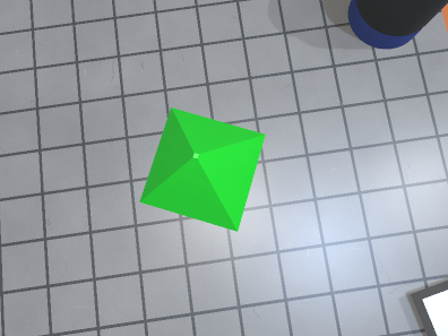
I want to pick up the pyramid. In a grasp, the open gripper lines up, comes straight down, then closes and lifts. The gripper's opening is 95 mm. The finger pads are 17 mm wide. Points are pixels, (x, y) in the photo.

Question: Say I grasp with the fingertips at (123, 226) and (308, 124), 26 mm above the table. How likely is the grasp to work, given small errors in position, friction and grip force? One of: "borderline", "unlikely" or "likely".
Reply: unlikely
